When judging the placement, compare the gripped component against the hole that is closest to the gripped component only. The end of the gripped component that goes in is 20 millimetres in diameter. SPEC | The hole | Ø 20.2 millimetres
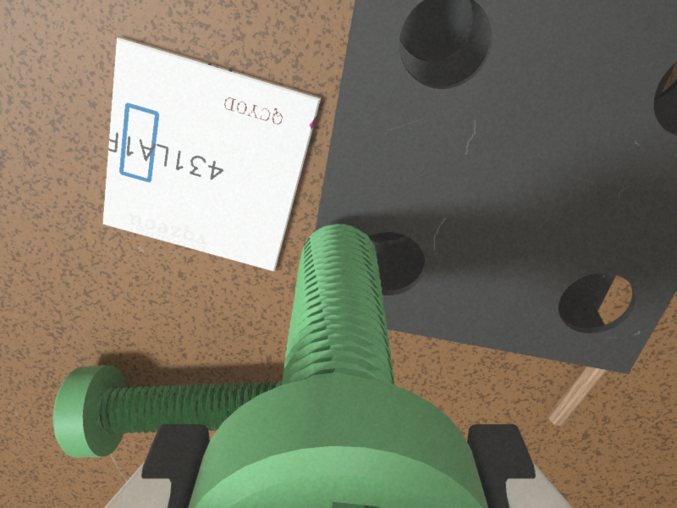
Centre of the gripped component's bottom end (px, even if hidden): (338,257)

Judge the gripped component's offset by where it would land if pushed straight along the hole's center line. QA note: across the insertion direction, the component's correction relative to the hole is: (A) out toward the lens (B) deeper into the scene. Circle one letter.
B

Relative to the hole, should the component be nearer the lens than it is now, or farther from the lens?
Farther
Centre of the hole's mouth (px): (387,264)

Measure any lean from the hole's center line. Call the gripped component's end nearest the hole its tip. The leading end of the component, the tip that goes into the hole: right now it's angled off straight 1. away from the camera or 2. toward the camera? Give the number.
1

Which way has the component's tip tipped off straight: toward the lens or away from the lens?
Away from the lens, by 6°.
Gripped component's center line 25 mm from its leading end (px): (338,304)
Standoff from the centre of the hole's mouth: 5 mm
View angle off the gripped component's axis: 25°
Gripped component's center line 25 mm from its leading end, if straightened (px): (330,314)
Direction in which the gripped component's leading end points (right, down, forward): [0.00, -0.41, 0.91]
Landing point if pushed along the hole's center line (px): (339,247)

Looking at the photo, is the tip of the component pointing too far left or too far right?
It's pointing too far left.

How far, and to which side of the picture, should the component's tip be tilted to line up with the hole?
4° to the right
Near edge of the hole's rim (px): (390,232)
